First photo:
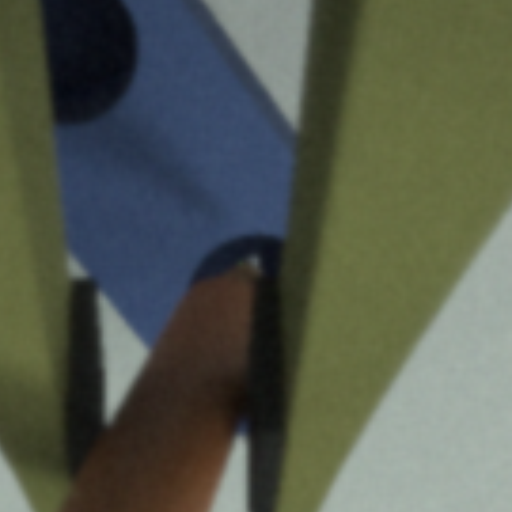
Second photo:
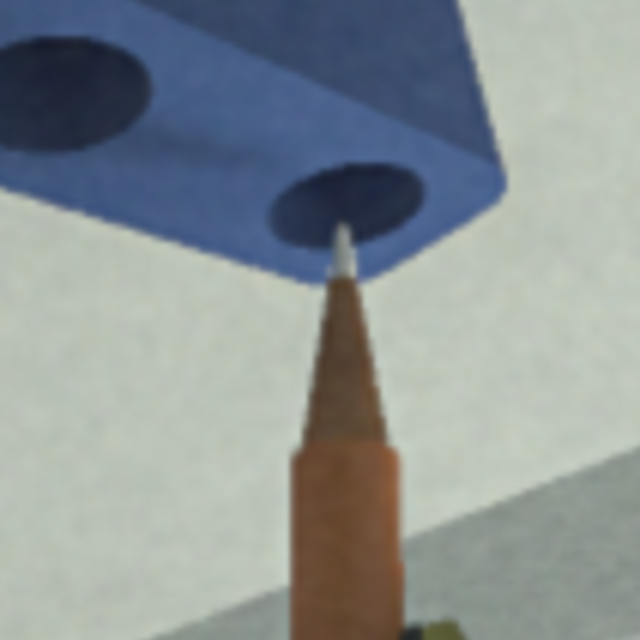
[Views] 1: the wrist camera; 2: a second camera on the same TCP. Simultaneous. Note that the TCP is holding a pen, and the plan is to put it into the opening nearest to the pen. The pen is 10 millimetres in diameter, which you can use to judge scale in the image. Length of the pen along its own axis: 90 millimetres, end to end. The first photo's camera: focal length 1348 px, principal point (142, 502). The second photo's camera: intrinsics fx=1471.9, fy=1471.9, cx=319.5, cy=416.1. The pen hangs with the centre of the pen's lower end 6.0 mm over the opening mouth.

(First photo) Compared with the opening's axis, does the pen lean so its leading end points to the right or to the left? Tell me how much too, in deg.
10.2° right
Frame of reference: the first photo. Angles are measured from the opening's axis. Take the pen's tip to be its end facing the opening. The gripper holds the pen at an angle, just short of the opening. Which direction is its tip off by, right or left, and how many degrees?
Right, 10.2 degrees
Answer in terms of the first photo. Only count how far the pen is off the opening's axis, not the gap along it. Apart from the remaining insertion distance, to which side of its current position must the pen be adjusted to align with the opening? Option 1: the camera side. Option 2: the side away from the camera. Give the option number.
2
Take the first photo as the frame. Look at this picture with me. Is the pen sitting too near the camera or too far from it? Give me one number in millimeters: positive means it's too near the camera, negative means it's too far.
+7.0 mm
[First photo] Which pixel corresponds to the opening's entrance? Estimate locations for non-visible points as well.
(255, 302)
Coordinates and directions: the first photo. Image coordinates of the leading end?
(253, 260)
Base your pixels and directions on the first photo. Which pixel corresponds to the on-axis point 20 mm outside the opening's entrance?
(266, 359)
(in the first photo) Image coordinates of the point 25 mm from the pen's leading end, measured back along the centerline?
(220, 331)
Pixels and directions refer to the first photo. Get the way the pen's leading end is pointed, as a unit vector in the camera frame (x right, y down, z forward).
[0.20, -0.44, 0.88]
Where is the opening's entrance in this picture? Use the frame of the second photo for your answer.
(346, 207)
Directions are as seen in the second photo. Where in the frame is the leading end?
(342, 227)
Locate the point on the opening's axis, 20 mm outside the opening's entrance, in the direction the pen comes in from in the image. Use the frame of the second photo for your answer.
(385, 382)
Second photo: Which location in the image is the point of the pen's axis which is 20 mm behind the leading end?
(344, 420)
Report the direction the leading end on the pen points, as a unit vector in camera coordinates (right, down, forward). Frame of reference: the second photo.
[-0.01, -0.94, 0.35]
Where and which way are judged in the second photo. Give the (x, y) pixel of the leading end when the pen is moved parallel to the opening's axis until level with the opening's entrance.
(330, 175)
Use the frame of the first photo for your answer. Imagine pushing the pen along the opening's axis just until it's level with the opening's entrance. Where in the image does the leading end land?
(250, 246)
